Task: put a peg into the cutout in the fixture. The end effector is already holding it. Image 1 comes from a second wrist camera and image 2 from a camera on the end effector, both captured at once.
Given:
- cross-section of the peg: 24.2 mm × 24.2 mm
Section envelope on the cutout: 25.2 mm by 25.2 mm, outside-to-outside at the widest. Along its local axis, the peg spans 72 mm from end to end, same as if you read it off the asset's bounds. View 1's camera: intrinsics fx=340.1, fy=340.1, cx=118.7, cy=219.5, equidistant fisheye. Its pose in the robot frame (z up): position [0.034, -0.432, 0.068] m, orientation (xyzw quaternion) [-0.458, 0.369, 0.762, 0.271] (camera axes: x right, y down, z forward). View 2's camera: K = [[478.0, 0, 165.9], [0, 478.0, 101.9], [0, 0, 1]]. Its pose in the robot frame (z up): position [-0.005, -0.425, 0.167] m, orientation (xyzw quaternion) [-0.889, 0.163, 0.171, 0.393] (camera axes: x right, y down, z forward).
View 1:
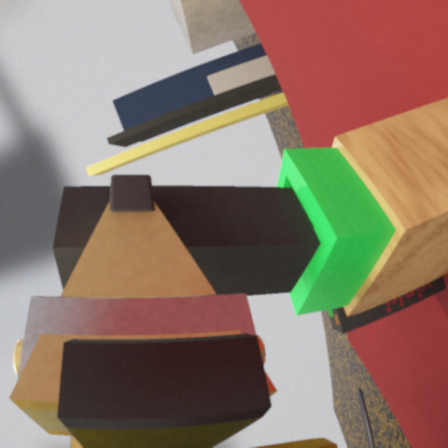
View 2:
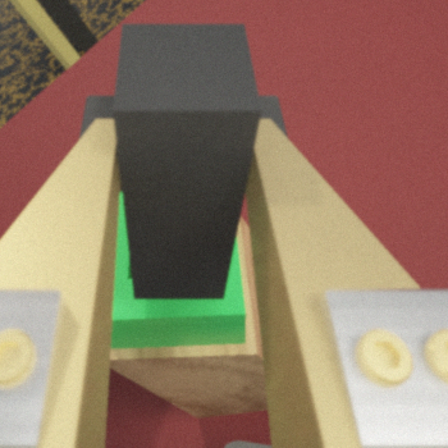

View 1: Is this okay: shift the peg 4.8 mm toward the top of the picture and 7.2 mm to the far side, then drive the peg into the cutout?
No. Tilt the peg's tail end 4 degrees toward the bottom of the picture and 5 degrees to the far side, pivoting on its leading end. Then make that move, and push it straight in.
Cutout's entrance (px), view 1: [291, 226]
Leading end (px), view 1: [292, 240]
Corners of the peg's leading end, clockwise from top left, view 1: [292, 187], [321, 243], [291, 292], [271, 238]
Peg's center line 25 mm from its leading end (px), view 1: [221, 242]
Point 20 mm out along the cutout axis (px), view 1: [237, 231]
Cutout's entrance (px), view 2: [171, 237]
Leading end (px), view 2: [178, 257]
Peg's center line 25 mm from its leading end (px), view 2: [179, 208]
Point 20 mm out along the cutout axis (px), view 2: [163, 199]
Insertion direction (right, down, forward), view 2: [0.11, 0.71, 0.70]
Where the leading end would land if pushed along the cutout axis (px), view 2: [179, 262]
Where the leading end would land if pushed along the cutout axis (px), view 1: [300, 239]
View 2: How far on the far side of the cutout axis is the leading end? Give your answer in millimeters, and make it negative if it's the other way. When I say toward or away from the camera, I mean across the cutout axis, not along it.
-8.6
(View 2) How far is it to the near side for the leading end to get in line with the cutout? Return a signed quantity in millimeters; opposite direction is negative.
-8.6
